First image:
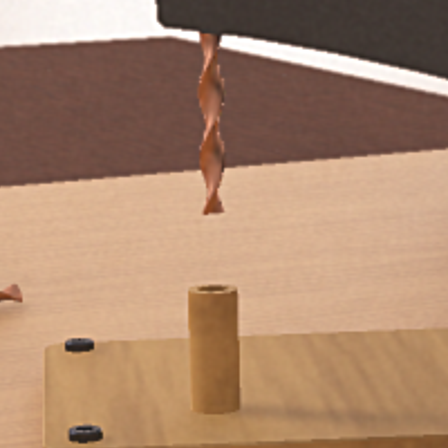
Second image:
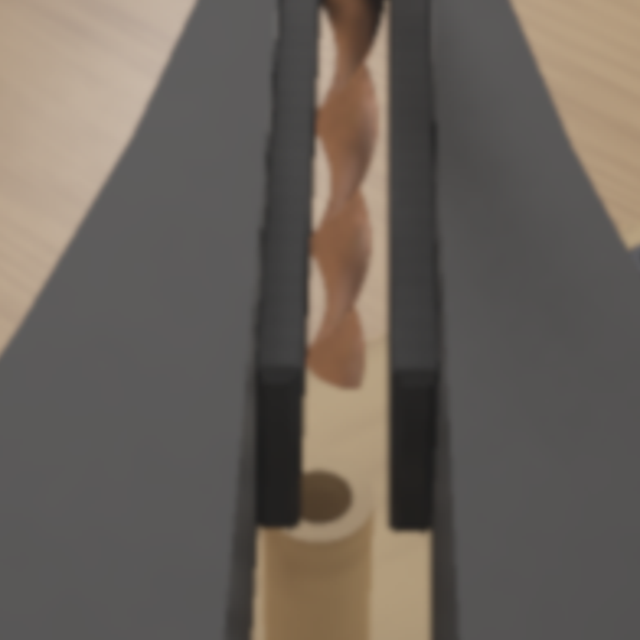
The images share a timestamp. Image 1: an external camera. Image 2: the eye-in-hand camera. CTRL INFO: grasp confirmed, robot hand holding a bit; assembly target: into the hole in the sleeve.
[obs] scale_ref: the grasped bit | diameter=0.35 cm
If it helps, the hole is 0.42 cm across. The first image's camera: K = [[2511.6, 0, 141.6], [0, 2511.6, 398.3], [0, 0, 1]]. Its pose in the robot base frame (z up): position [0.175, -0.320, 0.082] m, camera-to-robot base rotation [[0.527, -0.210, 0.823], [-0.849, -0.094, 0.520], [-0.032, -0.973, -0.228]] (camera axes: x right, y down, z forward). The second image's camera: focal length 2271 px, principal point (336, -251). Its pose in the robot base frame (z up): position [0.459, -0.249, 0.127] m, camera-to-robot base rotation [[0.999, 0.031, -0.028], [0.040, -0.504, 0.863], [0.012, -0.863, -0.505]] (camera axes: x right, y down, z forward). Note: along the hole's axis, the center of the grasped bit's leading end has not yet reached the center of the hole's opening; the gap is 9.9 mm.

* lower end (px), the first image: (213, 213)
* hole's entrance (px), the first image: (212, 288)
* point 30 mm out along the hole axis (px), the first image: (206, 60)
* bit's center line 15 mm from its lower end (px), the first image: (211, 98)
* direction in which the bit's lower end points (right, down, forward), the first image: [0.02, 0.98, 0.21]
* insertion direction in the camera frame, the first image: [0.03, 0.97, 0.23]
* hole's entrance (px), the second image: (318, 496)
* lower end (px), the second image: (335, 376)
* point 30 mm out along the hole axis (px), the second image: (323, 104)
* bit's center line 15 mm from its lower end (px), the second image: (344, 176)
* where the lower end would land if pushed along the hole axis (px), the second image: (333, 495)
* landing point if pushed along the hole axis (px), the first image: (215, 287)
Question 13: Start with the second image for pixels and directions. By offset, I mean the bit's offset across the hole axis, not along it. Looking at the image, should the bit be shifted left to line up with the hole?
Yes
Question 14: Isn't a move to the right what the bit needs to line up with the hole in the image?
No
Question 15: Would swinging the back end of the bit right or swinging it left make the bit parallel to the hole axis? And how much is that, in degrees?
1° left
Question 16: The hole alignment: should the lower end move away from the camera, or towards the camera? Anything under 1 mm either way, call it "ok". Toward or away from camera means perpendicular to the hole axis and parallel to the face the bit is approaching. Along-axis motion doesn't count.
ok
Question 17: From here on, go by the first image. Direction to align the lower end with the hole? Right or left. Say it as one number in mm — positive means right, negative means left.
-0.3
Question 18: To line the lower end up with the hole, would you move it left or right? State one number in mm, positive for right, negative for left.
-0.3
